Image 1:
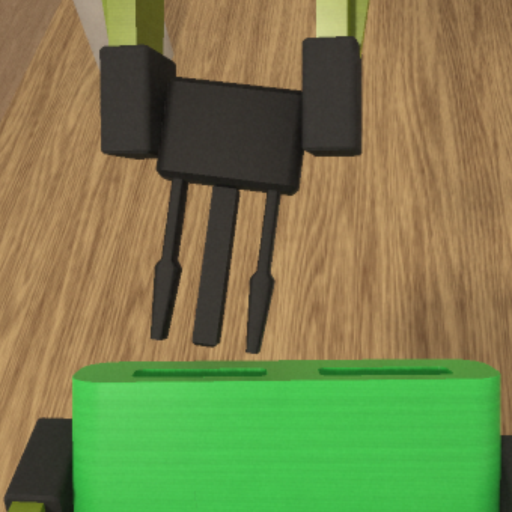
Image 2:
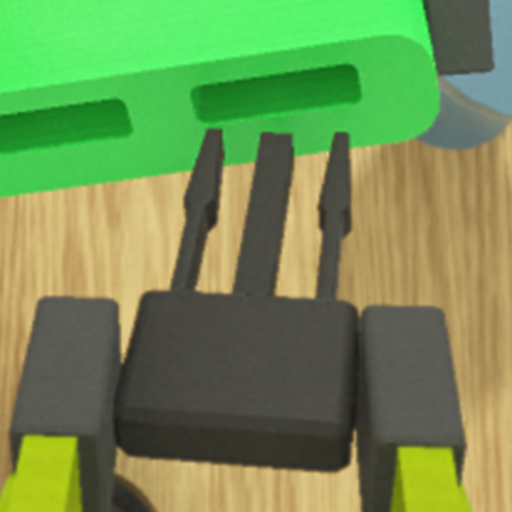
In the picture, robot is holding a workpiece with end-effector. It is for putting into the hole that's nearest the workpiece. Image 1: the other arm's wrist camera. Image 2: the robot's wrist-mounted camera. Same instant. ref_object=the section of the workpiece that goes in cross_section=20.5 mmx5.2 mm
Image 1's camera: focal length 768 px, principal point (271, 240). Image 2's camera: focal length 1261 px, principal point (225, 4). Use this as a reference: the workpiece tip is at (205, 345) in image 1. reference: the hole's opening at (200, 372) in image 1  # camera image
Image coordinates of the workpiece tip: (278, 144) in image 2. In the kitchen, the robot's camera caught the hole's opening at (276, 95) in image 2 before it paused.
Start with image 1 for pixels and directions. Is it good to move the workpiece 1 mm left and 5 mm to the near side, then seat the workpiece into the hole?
No. Swing the workpiece's back end 8° left and 3° to the near side, pivoting on its tip. Turn it 7° counterclockwise, as seen from its back end. Then make that move, and push it straight in.
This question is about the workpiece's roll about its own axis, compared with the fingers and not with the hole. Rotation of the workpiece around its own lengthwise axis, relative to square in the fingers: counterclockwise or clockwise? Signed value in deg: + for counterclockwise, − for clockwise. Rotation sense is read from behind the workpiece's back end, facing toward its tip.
+5
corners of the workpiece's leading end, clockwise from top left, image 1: (149, 339), (156, 336), (260, 351), (257, 354)
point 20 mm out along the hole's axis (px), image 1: (199, 250)
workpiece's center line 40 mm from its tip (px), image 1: (236, 114)
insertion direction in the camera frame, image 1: [0.00, 1.00, 0.03]
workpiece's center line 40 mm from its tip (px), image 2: (234, 408)
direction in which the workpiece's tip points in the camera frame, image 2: [0.15, -0.59, 0.79]
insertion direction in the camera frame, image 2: [0.02, -0.52, 0.85]
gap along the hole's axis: 4 mm
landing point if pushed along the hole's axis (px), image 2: (278, 127)
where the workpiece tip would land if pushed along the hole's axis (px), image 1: (205, 366)
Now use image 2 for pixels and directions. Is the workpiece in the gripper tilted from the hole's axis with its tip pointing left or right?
right
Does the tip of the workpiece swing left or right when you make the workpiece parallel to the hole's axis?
left
